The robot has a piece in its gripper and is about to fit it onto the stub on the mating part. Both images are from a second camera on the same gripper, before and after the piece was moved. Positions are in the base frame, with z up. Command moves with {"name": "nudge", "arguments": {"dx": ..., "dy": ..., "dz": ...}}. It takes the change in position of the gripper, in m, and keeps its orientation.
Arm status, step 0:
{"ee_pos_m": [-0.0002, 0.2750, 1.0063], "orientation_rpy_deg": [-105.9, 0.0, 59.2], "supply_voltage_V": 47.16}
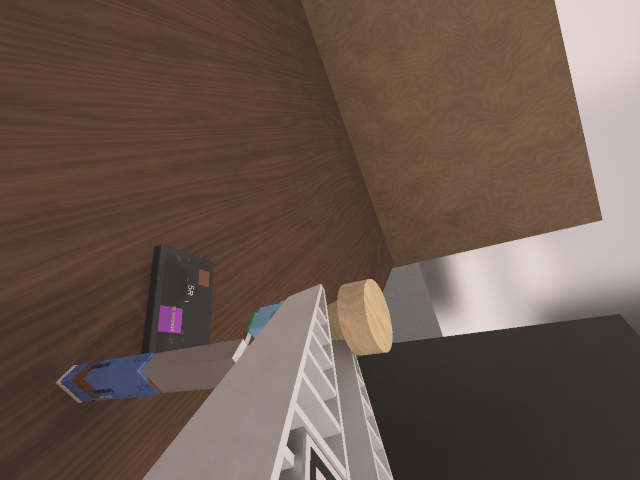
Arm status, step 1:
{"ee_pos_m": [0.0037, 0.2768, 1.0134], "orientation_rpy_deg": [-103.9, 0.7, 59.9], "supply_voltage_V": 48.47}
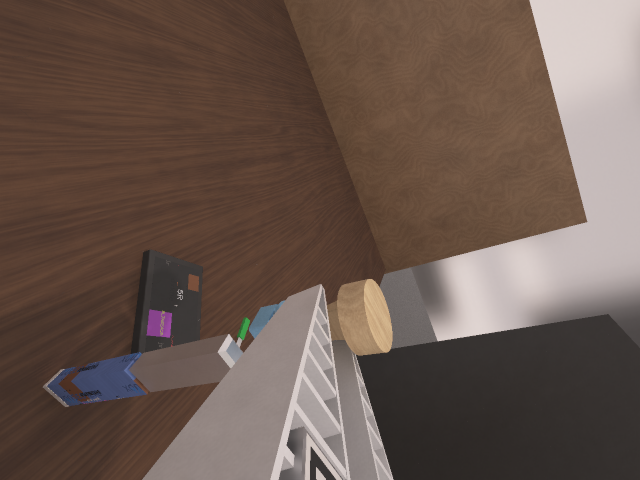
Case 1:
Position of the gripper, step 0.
[-0.0002, 0.2750, 1.0063]
